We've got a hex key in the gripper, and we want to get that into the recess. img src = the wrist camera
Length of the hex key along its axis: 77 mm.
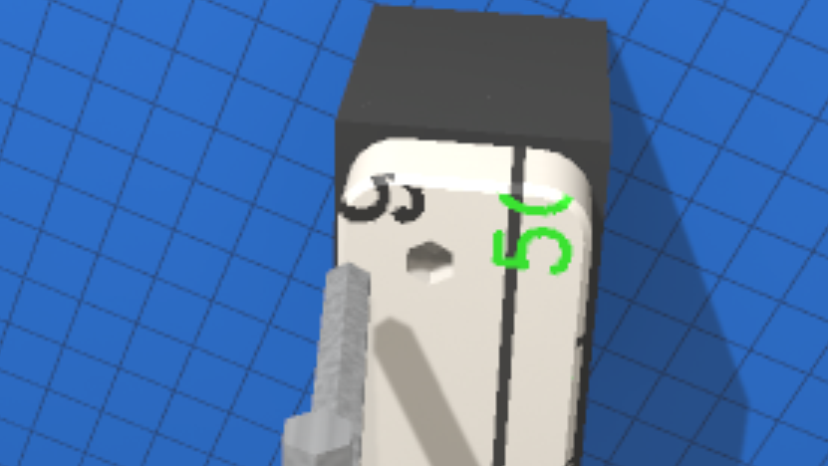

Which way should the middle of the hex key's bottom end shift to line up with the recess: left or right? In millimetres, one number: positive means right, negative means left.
11.2
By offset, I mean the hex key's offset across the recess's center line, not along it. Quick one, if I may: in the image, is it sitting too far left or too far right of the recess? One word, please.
left
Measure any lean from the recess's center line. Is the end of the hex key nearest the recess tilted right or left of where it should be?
left
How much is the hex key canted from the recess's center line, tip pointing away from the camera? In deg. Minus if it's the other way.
5
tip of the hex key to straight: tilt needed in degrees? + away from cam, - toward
-5°
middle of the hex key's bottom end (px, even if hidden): x=348, y=282
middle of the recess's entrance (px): x=429, y=262
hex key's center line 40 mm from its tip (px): x=334, y=448
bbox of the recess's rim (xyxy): [406, 241, 453, 284]
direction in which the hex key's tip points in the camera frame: [0.03, -0.32, 0.95]
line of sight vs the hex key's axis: 30°
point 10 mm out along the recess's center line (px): x=423, y=300
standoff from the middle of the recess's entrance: 7.9 mm
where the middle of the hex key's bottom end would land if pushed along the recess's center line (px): x=356, y=253
